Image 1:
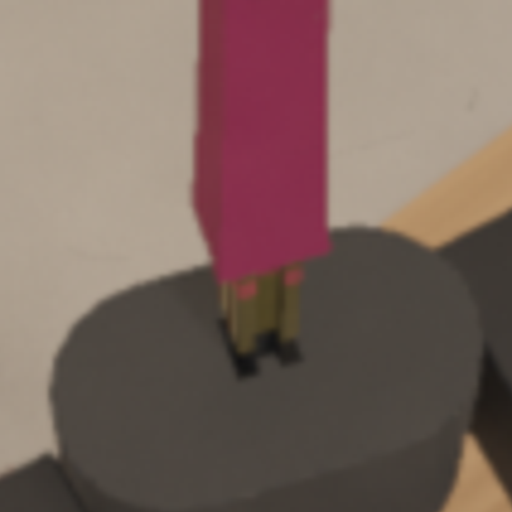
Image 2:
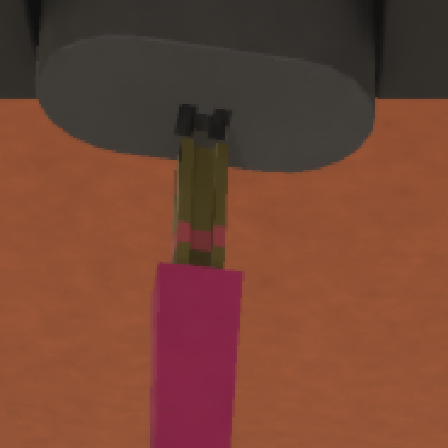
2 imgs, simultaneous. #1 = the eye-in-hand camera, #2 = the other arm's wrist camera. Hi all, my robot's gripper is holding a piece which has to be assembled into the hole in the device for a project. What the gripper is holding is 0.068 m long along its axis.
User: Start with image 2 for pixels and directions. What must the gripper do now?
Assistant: It's lined up and straight, so push it straight in.
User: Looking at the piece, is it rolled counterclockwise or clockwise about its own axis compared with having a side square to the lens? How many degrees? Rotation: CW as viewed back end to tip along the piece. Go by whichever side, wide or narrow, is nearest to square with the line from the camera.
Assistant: clockwise, 7°
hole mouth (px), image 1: [259, 340]
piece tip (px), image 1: [258, 319]
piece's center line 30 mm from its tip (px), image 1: [263, 41]
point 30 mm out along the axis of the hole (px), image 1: [264, 72]
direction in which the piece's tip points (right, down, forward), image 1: [-0.04, 0.25, 0.97]
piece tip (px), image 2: [202, 153]
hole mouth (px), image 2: [203, 122]
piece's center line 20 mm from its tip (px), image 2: [192, 390]
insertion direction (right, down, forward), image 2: [0.02, -0.96, 0.27]
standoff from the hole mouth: 2.6 mm
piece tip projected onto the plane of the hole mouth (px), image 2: [203, 123]
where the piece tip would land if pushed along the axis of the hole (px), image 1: [258, 338]
